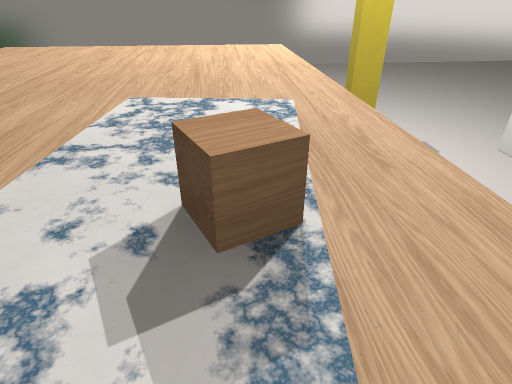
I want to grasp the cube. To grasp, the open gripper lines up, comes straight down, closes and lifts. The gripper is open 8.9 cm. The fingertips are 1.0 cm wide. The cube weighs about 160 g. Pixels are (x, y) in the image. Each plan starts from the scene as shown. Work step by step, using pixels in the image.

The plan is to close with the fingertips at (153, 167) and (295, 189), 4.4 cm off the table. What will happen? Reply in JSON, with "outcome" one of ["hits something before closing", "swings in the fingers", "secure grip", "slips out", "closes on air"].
Way in: clear.
The fingers overlap it by 2.0 cm from their tips.
They meet a corner or a slope.
That's too steep for friction to hold.
Answer: {"outcome": "slips out"}

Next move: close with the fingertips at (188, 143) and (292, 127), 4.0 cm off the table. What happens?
Way in: clear.
Between the pads: nothing. They close 0.8 cm to the side of it.
Answer: The fingers miss it, and close on air.

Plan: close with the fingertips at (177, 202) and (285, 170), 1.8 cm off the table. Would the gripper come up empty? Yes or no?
Way in: clear.
The fingers overlap it by 4.6 cm from their tips.
Width at the pads: 6.4 cm
Once gripped, the pads press on it head-on.
Weight: about 160 g
Center of mass: (238, 173), 1.1 cm horizontally from the middle of where it's gripped
The pads can hold that.
Answer: No

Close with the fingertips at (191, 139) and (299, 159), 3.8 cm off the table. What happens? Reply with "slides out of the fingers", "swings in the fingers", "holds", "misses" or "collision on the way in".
Way in: clear.
The fingers overlap it by 2.7 cm from their tips.
They meet a corner or a slope.
That's too steep for friction to hold.
Answer: slides out of the fingers

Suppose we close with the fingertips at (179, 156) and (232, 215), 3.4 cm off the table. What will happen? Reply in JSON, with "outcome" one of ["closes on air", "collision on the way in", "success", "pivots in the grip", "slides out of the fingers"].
Way in: clear.
The fingers overlap it by 3.1 cm from their tips.
Width at the pads: 6.3 cm
Once gripped, the pads press on it head-on.
Weight: about 160 g
Center of mass: (238, 173), 2.6 cm horizontally from the middle of where it's gripped
The pads can hold that.
Answer: {"outcome": "success"}

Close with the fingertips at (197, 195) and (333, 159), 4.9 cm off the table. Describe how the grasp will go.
Way in: clear.
Between the pads: nothing. They close 0.4 cm to the side of it.
Answer: The fingers miss it, and close on air.
